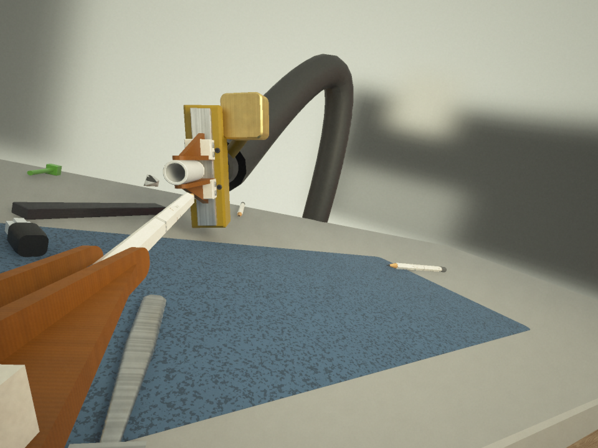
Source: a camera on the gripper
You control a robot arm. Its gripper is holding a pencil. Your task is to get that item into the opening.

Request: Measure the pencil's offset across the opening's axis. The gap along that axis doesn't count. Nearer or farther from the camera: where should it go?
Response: farther
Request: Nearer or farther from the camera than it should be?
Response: nearer
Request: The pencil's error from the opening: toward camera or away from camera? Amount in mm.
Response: Toward camera, 7.4 mm.
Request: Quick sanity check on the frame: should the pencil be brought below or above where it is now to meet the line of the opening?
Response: Above
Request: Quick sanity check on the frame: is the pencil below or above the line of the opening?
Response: Below
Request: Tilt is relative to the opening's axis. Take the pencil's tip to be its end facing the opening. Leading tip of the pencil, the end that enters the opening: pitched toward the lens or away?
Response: Away
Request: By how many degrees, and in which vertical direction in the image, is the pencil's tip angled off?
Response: 4° up
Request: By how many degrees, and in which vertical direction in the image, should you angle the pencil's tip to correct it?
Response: 4° down
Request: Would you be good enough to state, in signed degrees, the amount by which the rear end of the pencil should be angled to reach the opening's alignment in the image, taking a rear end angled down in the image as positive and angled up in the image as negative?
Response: -4°
